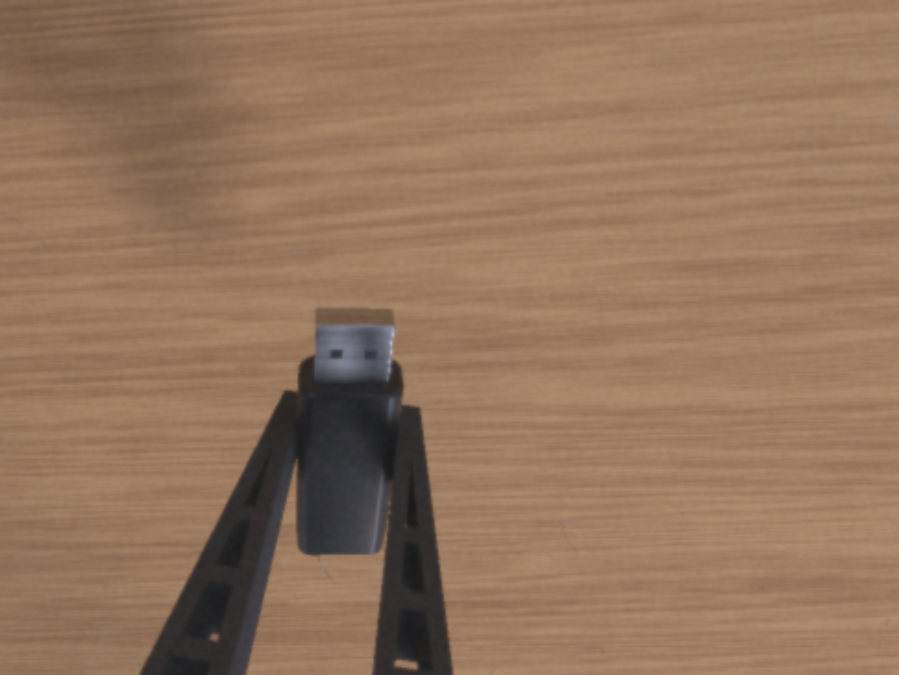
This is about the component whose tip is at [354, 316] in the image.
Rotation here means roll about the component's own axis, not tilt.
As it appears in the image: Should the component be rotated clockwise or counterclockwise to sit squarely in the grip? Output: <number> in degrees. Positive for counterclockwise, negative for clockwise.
-9
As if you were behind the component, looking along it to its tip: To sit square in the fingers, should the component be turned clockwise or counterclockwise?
counterclockwise
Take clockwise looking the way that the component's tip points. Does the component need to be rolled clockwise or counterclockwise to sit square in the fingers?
counterclockwise
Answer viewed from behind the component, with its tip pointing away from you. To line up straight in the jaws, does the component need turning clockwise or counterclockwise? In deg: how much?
counterclockwise, 9 degrees
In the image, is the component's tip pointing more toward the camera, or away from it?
toward
